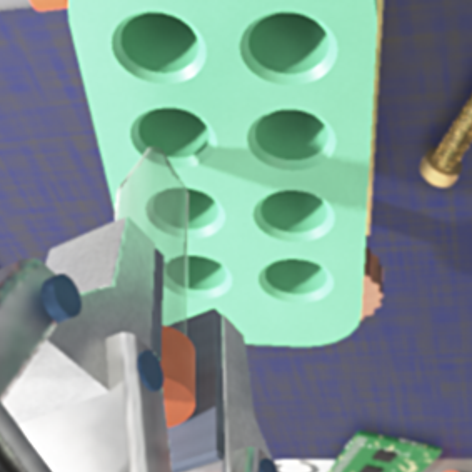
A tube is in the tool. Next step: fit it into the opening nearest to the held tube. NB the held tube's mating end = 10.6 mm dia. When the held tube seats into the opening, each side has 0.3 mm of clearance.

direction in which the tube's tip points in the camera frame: [0.00, -0.71, 0.71]
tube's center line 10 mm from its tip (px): [152, 198]
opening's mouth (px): [173, 138]
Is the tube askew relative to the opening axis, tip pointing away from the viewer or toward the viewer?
away
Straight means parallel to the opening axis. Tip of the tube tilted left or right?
Left
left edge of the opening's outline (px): [137, 131]
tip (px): [154, 152]
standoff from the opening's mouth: 1.3 mm
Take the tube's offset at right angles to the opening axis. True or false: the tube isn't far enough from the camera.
False
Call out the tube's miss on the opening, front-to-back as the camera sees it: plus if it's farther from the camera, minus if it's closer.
+2.5 mm
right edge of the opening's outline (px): [208, 145]
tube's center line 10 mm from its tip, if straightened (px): [145, 201]
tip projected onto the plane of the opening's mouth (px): [155, 146]
